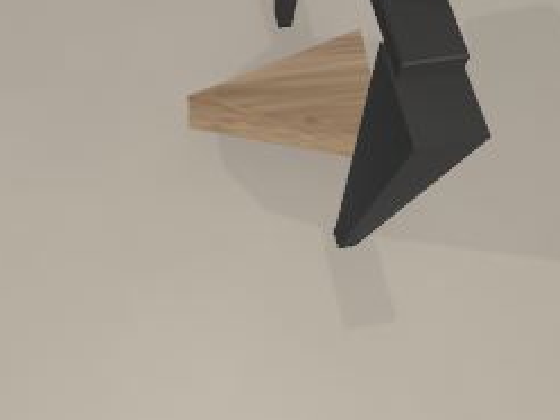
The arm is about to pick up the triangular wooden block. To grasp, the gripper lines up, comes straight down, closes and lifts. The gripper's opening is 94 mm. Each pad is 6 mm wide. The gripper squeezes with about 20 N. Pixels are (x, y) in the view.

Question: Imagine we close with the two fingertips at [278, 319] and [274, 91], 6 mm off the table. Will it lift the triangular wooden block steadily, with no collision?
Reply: No
